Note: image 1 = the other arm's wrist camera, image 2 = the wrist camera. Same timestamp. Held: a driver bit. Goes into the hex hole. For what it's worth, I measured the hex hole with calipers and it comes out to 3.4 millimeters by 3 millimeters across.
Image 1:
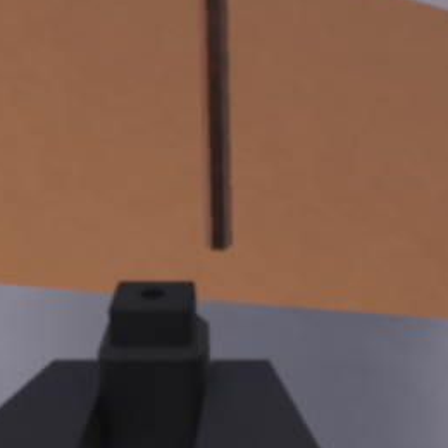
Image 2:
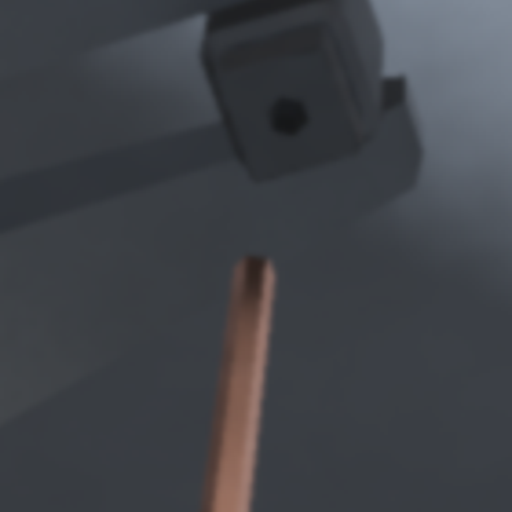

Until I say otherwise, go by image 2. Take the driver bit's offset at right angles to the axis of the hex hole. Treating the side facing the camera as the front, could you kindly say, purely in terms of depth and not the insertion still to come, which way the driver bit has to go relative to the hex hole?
Toward the front
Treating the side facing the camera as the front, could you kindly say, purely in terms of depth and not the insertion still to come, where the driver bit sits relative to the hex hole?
Behind it
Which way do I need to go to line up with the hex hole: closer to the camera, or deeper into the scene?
Closer to the camera.
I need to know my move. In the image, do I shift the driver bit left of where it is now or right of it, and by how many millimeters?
Right of it, 1 mm
